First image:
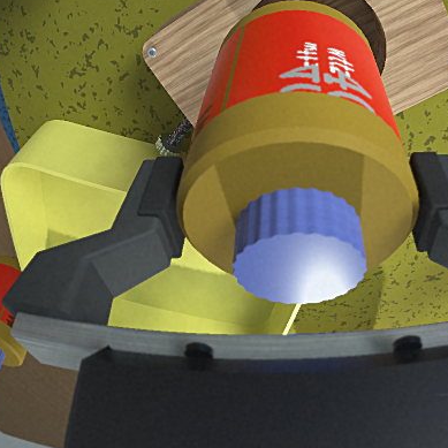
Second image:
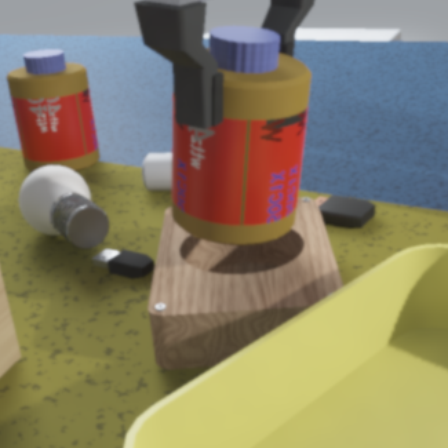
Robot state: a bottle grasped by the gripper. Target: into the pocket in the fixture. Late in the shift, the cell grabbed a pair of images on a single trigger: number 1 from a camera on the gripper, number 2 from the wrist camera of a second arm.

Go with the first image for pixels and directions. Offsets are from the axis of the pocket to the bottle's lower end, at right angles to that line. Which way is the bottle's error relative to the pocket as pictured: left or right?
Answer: Left
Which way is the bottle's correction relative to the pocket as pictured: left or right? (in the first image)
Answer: Right
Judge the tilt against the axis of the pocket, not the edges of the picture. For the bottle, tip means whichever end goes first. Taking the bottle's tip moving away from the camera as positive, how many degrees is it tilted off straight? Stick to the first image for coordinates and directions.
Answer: -8°
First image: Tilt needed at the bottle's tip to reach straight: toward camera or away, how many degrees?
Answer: Away, 8°
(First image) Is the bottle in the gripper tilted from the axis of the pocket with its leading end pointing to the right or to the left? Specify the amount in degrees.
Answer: 0°
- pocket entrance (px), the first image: [312, 54]
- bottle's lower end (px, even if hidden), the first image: [295, 72]
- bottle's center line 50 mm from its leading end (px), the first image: [296, 165]
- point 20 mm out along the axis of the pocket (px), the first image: [314, 73]
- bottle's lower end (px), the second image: [233, 217]
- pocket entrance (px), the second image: [241, 245]
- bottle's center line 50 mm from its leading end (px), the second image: [239, 114]
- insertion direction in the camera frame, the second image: [0.04, 0.89, 0.46]
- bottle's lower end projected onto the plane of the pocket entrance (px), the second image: [235, 251]
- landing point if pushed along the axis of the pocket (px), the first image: [295, 55]
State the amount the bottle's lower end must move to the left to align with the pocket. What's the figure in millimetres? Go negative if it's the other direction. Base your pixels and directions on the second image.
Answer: -3
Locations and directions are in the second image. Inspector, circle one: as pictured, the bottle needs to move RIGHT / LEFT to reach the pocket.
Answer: Right
